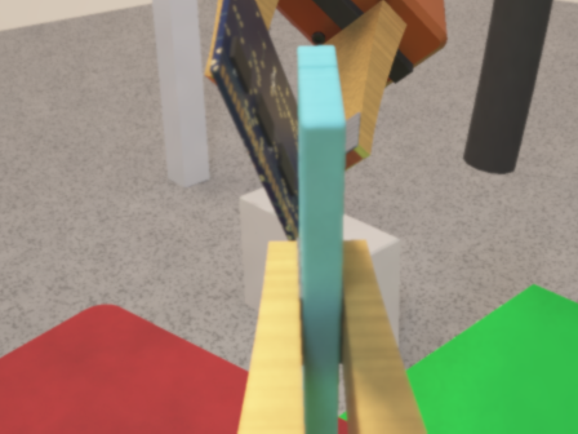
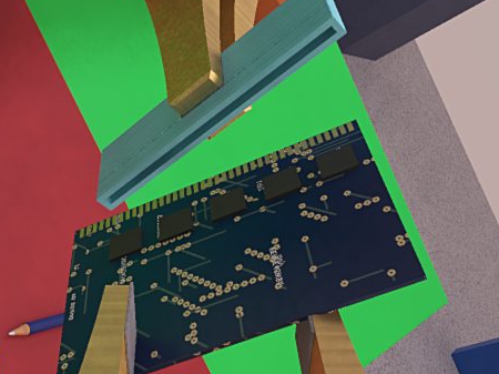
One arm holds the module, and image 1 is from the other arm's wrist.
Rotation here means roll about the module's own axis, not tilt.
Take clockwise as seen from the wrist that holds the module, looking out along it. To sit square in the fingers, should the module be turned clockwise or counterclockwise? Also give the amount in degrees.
25° clockwise

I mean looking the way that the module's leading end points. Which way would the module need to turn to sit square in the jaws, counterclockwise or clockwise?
Clockwise

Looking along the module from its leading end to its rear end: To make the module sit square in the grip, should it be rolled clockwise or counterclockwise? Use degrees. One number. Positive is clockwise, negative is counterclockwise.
-25

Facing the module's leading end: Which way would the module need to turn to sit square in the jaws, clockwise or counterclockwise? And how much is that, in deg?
25° counterclockwise
